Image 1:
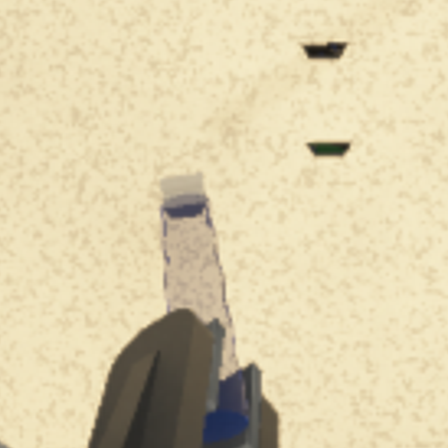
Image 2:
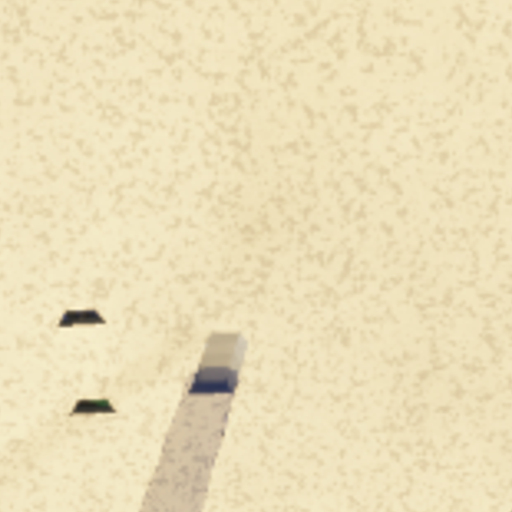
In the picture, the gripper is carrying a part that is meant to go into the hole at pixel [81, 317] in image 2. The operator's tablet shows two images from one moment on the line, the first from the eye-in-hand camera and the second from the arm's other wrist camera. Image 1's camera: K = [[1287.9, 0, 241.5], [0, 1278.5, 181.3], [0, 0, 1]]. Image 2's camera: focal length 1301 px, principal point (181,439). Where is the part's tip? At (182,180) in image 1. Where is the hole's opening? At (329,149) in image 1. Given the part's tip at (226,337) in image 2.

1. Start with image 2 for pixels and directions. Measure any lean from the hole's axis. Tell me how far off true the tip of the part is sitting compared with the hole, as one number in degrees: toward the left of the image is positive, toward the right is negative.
-11°

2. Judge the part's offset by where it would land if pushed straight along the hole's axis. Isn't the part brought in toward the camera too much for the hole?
Yes

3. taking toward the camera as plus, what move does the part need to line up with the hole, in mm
-3 mm
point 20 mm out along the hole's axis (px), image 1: (323,184)
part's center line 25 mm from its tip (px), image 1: (188,232)
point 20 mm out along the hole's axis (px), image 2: (74,379)
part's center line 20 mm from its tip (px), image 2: (205,403)
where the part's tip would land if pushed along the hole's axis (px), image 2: (222,301)
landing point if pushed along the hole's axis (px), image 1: (193,159)

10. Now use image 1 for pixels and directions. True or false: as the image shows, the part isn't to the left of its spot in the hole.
False

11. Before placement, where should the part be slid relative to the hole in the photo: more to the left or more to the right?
It should be slid more to the right.
